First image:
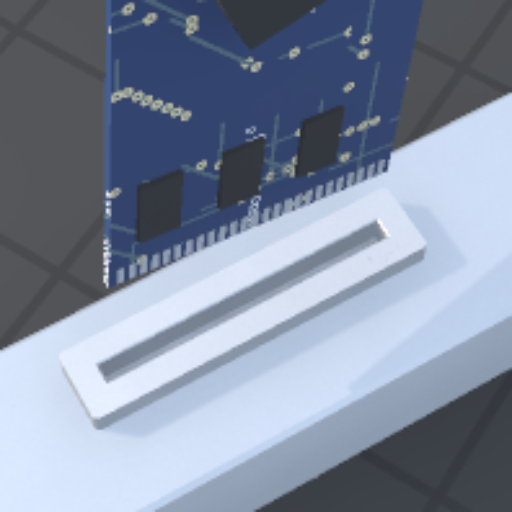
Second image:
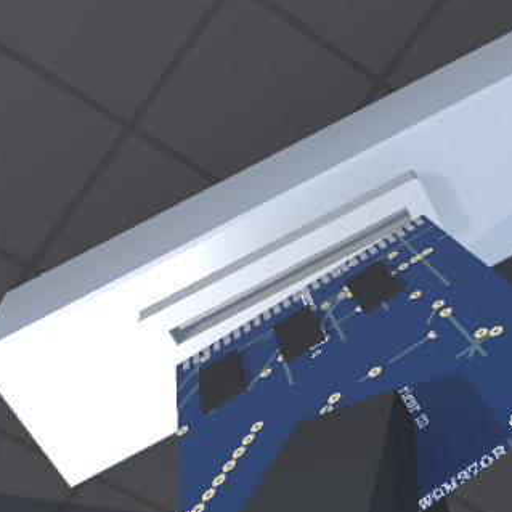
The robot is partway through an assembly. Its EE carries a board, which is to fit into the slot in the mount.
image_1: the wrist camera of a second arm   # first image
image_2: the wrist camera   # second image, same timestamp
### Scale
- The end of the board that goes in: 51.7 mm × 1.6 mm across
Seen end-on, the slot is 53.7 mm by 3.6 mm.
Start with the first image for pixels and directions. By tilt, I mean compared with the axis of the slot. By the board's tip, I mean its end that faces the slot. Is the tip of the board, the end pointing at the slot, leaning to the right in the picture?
No
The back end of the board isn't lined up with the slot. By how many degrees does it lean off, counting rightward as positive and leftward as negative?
+5°
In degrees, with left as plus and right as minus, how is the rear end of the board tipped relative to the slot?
-5°
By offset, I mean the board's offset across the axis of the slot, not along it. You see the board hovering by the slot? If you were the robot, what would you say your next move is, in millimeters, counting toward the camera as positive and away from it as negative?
+5.3 mm
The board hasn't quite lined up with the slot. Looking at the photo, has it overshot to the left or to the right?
It has overshot to the right.
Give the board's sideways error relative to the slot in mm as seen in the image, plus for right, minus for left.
+1.2 mm
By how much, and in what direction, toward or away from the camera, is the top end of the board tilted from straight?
9° away from the camera
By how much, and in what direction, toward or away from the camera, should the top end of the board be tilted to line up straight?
9° toward the camera
